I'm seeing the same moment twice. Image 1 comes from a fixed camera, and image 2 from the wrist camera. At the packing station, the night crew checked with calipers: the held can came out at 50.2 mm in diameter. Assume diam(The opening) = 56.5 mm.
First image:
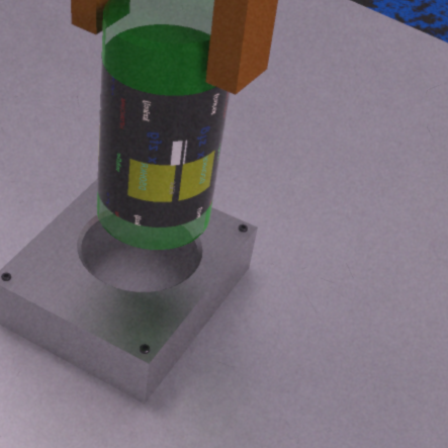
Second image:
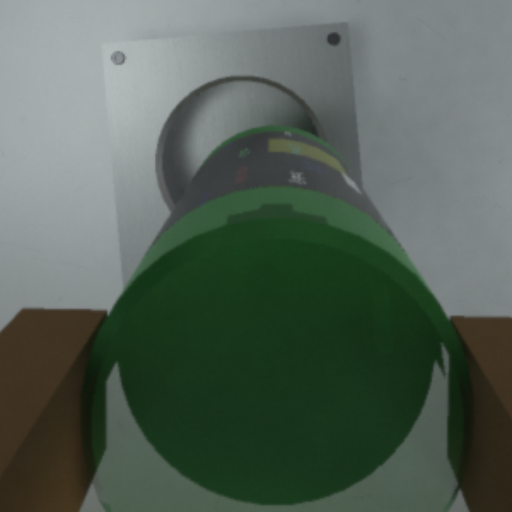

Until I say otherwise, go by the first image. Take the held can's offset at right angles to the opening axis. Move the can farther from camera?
Yes
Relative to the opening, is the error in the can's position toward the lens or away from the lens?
Toward the lens
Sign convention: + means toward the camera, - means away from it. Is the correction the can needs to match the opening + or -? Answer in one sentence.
The correction is -.
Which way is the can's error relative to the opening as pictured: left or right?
Right
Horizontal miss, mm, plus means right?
4.8 mm
